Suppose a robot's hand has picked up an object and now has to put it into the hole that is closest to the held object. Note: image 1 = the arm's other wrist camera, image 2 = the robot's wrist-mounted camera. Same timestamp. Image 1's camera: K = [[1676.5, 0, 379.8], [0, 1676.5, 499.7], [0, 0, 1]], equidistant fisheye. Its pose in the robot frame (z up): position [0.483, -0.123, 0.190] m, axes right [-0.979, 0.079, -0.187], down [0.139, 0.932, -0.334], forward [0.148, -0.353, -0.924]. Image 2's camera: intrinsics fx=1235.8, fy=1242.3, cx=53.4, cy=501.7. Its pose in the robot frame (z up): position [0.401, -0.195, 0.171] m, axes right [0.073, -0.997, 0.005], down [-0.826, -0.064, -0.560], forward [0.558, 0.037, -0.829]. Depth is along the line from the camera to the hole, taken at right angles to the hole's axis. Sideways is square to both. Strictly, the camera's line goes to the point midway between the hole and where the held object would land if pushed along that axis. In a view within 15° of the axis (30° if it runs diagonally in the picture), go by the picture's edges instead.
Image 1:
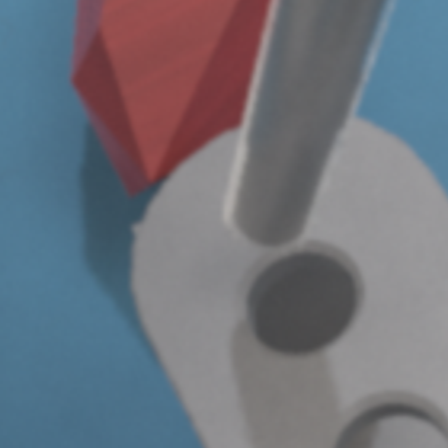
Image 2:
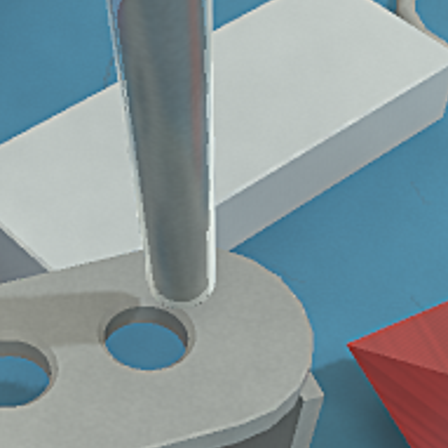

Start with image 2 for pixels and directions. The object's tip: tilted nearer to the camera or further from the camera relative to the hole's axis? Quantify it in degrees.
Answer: 21 deg further
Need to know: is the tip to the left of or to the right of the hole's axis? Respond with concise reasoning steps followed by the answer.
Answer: Tip at (181, 280), hole at (146, 332)
Gap along the axis ≈ 9.7 mm
Pushed straight in, it lands at (175, 332)
Its miss has a component of 28.3 px to the right
Scale that way ≈ 7.55 px/mm
Offset = 28.3 / 7.55 = 3.7 mm
=> right
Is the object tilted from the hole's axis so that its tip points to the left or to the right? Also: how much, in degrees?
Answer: 5 deg right
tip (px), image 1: (268, 217)
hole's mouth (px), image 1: (298, 298)
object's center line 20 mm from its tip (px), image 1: (297, 119)
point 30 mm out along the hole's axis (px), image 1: (215, 137)
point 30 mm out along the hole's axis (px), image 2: (164, 152)
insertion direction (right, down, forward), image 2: [-0.01, 0.56, 0.83]
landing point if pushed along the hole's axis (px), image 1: (292, 265)
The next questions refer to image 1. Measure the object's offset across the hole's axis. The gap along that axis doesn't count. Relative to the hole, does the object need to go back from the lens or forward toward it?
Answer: Forward toward the lens, 3.7 mm.
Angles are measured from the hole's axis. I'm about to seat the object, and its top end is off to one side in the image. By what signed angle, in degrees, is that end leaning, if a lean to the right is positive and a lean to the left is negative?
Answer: 17°
